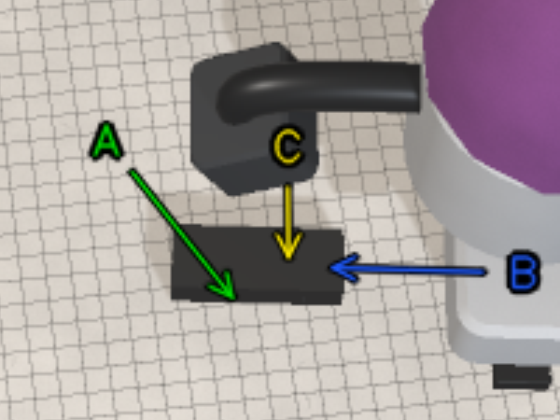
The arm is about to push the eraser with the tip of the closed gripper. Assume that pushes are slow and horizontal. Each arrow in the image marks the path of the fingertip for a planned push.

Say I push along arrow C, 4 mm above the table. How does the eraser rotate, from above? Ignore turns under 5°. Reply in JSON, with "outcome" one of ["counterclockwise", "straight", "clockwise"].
{"outcome": "clockwise"}
